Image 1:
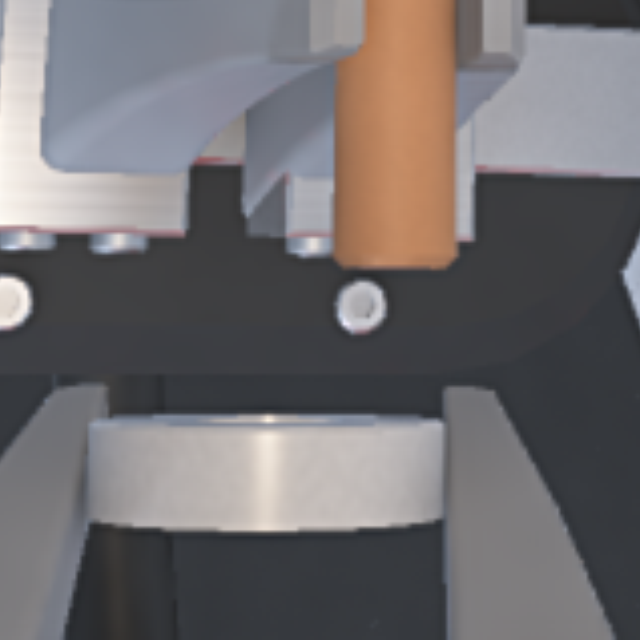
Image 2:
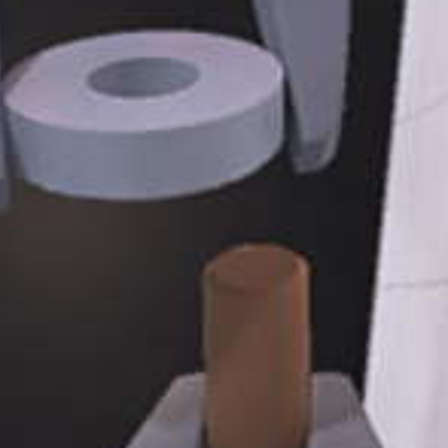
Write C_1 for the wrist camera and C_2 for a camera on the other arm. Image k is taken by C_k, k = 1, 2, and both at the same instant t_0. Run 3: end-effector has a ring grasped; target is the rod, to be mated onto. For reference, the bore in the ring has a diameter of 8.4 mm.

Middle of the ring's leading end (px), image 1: x=268, y=419
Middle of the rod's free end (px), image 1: x=394, y=267
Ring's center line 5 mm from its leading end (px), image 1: x=266, y=514
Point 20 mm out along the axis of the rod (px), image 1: x=391, y=626
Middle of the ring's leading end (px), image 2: x=145, y=141
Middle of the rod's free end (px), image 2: x=255, y=265
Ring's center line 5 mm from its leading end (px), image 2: x=144, y=77
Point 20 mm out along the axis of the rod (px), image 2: x=251, y=5
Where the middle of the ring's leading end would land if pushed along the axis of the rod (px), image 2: x=148, y=248
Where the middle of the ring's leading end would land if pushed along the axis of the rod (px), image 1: x=273, y=264
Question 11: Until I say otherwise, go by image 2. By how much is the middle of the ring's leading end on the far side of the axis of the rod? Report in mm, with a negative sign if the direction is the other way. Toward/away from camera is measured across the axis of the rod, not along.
4
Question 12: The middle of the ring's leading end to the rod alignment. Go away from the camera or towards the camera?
Towards
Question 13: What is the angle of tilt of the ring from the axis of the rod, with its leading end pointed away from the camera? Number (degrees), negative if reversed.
0
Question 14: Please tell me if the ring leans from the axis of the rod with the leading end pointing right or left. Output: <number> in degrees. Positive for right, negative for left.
0
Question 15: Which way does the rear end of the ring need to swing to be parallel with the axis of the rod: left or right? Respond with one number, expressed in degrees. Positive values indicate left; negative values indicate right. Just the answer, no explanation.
0
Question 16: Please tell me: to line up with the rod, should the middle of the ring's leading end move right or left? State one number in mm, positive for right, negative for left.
8
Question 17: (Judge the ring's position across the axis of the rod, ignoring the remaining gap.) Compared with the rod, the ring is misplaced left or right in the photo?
Left
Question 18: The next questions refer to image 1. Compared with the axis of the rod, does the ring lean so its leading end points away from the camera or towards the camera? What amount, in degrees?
0 degrees
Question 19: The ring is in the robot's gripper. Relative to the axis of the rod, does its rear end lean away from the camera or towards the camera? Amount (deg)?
0 degrees
